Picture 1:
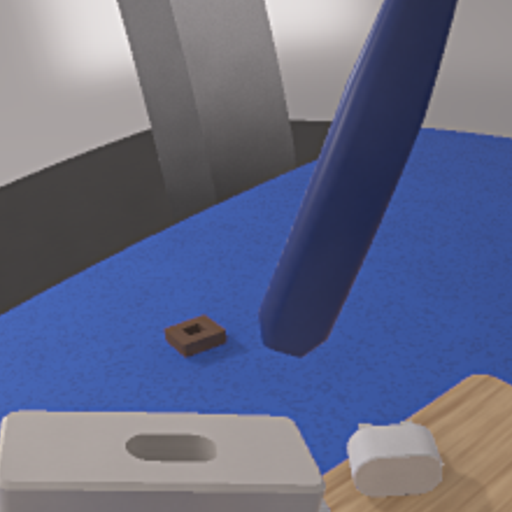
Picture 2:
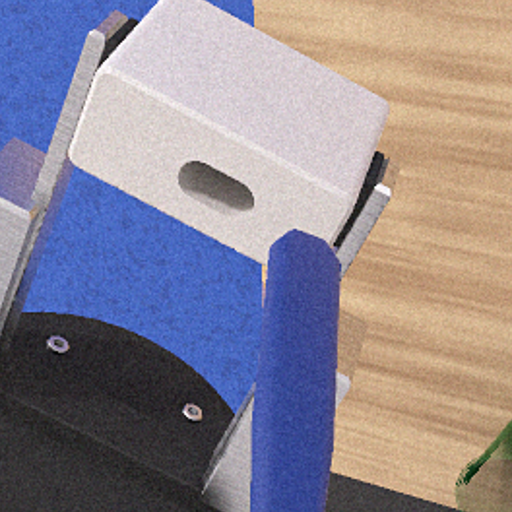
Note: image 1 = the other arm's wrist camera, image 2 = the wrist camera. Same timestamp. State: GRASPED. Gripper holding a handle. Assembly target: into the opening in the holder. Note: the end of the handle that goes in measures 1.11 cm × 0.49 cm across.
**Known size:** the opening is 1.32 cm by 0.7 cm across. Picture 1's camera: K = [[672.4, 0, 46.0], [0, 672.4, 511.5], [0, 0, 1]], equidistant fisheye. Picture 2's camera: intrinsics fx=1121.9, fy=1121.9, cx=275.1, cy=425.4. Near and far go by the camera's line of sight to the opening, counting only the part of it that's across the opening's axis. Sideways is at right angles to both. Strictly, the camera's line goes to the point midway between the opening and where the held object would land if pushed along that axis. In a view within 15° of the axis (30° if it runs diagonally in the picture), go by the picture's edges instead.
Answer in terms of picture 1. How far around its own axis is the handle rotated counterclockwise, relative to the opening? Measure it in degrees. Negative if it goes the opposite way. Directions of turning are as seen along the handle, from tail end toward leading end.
0
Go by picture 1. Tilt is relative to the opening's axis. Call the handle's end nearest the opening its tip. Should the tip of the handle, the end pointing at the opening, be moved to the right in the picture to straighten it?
Yes
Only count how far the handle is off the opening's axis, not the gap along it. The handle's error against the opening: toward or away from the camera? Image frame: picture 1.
Away
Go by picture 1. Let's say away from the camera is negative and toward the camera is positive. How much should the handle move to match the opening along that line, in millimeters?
+11.5 mm
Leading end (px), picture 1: (282, 348)
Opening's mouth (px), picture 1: (172, 447)
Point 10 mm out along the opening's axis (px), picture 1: (179, 383)
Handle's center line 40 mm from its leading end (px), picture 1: (391, 86)
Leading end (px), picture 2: (306, 241)
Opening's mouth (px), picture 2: (215, 190)
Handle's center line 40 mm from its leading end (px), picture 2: (291, 448)
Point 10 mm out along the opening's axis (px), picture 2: (198, 221)
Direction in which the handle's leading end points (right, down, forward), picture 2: [0.06, -0.76, 0.64]
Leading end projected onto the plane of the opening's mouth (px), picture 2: (323, 201)
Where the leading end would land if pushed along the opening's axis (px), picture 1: (269, 422)
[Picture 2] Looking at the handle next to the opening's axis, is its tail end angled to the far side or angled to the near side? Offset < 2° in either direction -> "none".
Far side
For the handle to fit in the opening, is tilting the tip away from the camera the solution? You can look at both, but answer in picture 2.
Yes
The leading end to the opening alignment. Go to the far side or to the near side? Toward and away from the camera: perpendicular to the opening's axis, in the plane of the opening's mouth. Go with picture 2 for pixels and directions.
Far side
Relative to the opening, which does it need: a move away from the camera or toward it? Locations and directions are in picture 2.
away
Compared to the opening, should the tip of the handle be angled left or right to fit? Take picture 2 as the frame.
Right.
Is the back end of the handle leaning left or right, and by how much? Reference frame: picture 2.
Right, 13°
